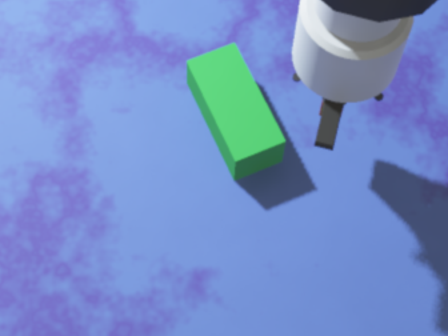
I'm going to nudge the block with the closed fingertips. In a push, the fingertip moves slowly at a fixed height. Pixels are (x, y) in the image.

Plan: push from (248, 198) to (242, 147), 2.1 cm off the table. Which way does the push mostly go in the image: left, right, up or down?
up

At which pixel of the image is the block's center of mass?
(234, 111)

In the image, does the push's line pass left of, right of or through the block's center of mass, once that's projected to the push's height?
Through it

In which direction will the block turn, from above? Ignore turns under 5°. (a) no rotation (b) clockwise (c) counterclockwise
a
